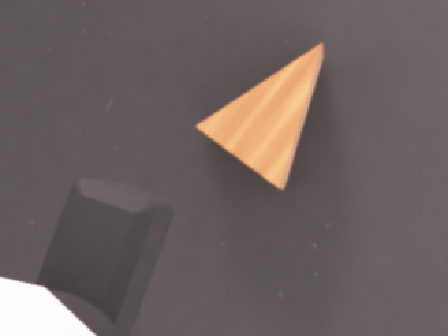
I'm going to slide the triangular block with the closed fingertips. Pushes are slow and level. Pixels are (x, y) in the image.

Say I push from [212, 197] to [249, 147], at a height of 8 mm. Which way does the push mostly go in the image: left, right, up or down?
up

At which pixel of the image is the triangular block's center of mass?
[269, 122]

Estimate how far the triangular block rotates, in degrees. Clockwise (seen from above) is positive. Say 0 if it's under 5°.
0
